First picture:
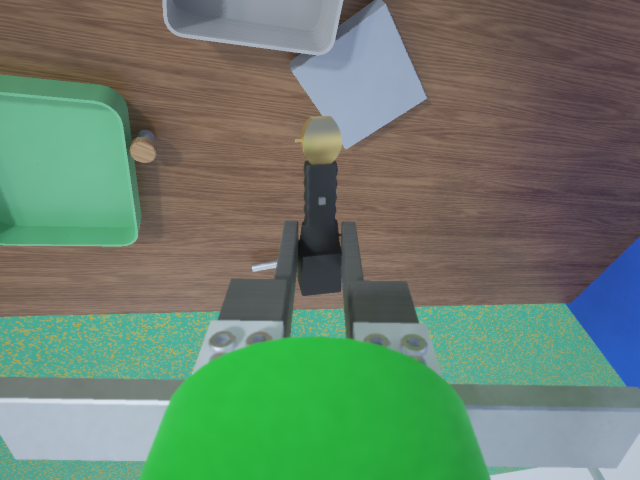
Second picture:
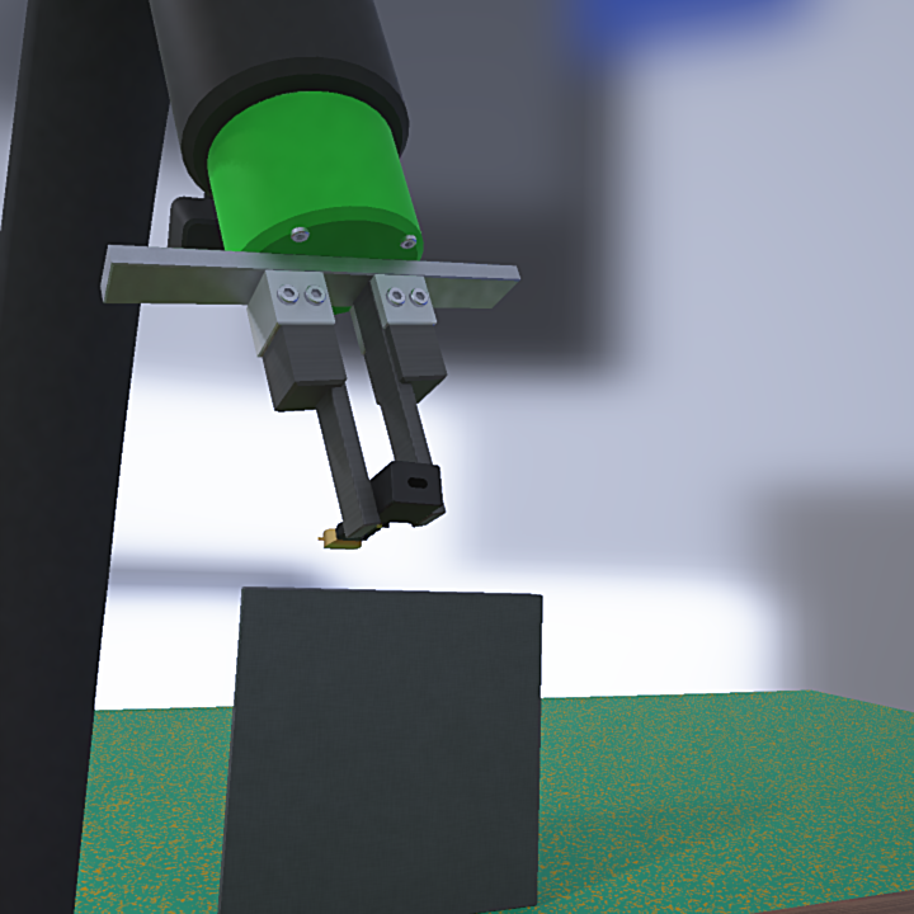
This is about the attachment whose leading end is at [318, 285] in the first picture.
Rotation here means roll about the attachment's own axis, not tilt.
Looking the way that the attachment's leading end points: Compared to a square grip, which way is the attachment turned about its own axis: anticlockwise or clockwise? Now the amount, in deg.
Anticlockwise, 12°
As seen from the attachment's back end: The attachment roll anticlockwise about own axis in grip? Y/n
Yes
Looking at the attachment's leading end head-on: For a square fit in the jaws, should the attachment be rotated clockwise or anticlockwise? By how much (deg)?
Anticlockwise, 12°
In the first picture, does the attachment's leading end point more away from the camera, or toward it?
Away
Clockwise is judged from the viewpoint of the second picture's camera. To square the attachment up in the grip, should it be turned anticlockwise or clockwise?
Anticlockwise
